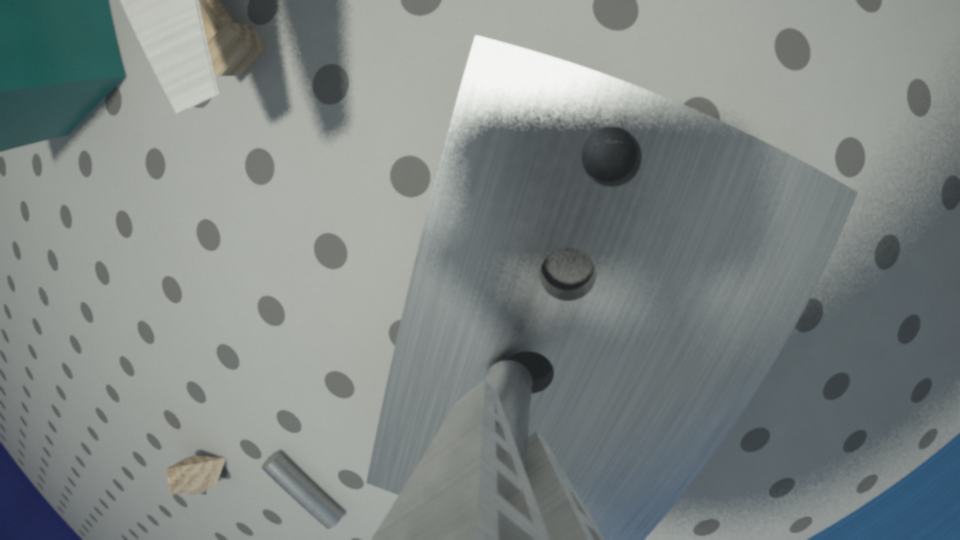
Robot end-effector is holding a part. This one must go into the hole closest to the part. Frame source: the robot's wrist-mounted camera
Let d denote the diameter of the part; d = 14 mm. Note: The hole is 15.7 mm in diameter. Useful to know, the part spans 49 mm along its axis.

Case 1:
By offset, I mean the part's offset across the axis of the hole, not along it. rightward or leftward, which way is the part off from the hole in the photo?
leftward

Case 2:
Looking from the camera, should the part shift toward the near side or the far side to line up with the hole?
Near side

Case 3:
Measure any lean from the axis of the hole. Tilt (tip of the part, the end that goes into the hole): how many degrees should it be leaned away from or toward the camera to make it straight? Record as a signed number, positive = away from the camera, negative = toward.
-10°

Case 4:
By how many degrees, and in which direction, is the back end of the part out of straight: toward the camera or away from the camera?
10°, toward the camera
